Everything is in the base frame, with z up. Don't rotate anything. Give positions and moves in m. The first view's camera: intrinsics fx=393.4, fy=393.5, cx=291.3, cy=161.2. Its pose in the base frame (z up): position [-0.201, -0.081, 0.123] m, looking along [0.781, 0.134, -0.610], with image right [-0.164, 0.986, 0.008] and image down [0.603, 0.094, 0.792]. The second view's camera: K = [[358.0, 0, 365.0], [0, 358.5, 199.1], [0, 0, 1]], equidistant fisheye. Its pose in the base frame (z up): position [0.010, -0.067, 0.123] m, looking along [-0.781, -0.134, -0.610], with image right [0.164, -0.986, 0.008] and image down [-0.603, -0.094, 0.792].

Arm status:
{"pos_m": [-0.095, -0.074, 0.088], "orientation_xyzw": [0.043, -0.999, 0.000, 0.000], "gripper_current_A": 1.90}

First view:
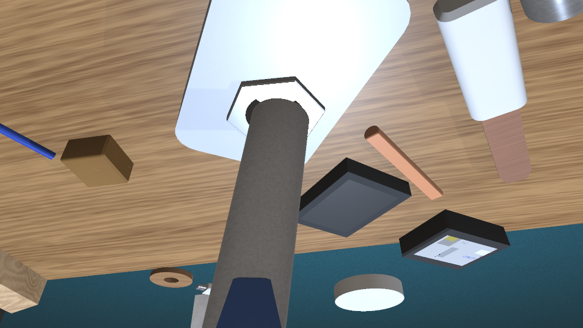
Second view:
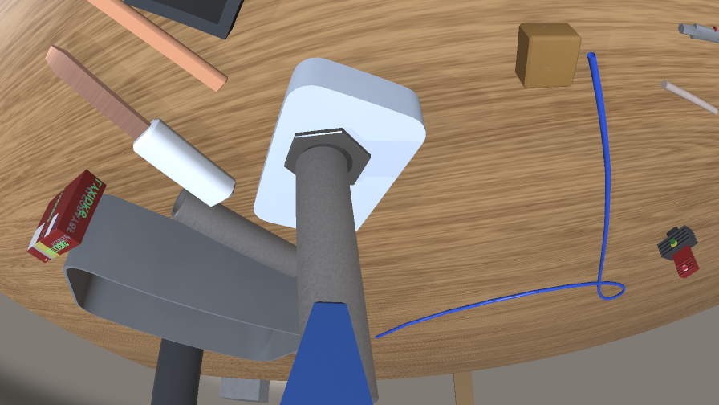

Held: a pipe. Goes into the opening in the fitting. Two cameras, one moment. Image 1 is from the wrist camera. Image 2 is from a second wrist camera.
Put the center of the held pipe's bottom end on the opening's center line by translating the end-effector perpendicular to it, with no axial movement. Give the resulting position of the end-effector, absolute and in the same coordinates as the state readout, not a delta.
[-0.095, -0.076, 0.088]

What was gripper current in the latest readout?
1.90 A

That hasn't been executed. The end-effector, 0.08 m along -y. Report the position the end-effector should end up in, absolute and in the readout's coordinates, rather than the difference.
[-0.095, -0.154, 0.088]
